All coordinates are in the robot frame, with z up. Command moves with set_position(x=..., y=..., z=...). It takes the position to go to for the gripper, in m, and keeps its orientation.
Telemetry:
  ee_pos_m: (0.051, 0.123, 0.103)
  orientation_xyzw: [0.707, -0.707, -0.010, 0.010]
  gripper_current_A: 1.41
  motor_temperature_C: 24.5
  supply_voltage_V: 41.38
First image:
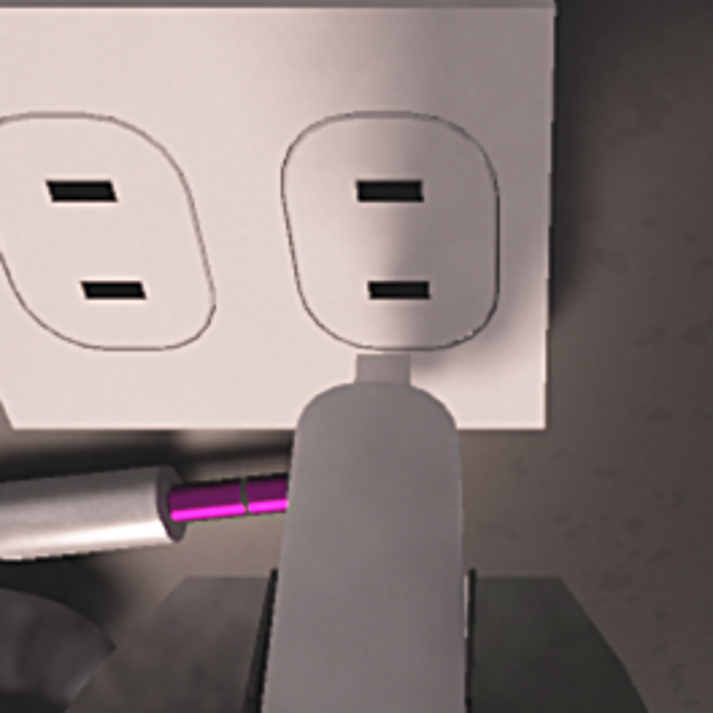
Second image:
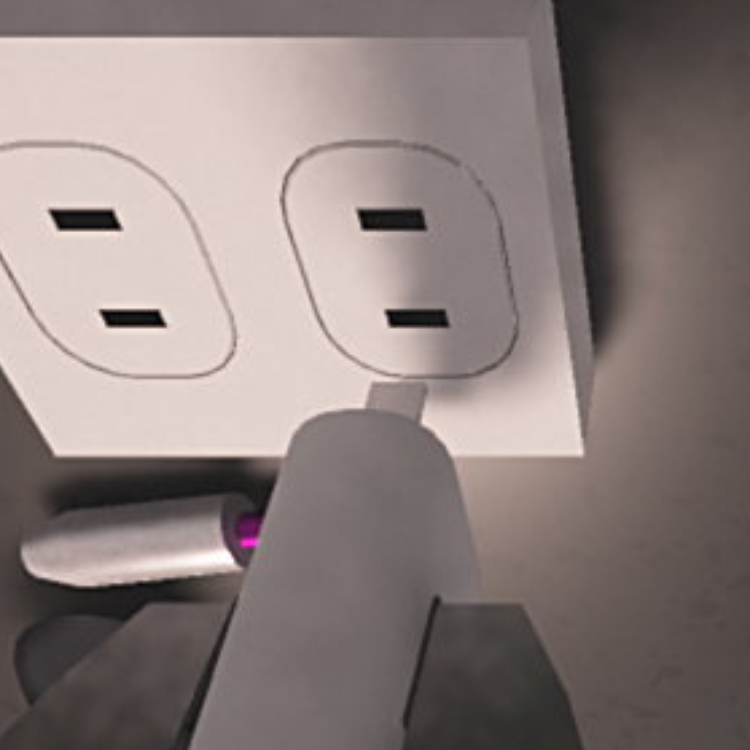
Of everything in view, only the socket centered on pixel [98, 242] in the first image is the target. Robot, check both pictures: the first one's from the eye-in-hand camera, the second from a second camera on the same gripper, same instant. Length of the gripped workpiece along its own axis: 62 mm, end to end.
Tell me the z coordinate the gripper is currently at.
0.103

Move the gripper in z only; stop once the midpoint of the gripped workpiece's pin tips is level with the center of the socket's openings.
set_position(x=0.051, y=0.123, z=0.096)
